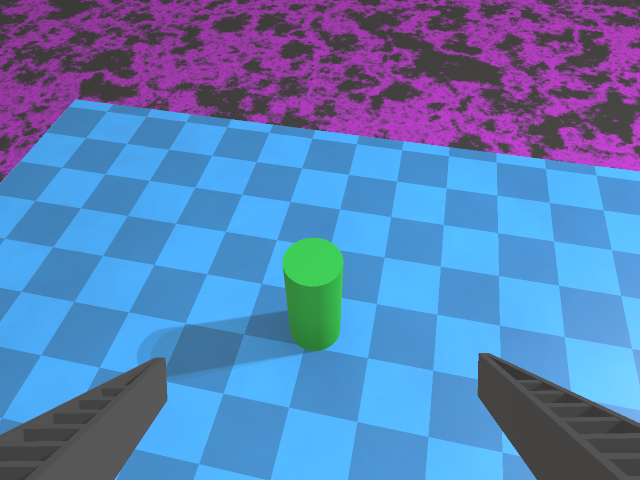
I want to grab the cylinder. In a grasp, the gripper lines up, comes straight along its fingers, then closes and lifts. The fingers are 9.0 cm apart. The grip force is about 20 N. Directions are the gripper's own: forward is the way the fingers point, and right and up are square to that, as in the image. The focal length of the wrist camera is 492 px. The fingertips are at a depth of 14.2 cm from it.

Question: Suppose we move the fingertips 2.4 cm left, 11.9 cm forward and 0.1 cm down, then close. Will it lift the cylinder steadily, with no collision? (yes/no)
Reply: yes

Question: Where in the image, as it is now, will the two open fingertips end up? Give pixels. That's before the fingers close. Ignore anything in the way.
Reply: [191, 297] and [361, 294]

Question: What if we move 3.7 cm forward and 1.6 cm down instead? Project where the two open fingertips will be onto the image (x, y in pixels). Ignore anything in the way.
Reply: [199, 383] and [444, 380]

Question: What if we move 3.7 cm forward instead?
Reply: [198, 340] and [445, 336]

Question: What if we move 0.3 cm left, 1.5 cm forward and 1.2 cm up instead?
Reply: [170, 324] and [454, 320]

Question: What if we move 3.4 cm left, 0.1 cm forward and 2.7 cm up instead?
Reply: [44, 287] and [358, 283]

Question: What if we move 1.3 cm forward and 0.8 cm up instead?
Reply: [178, 337] and [465, 333]

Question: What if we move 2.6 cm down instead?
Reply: [170, 463] and [476, 459]

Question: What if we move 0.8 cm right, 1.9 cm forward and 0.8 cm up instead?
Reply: [209, 331] and [484, 328]
